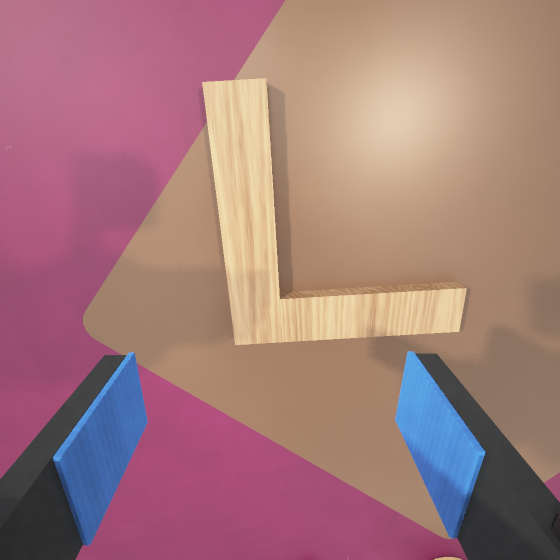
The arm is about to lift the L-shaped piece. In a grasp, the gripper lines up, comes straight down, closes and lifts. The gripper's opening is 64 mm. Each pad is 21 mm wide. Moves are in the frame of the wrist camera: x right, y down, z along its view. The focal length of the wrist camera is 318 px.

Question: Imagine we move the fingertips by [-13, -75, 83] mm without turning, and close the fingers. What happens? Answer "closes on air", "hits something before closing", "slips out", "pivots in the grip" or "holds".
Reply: holds

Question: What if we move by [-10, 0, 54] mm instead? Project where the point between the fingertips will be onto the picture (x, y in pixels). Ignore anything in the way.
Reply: [251, 343]
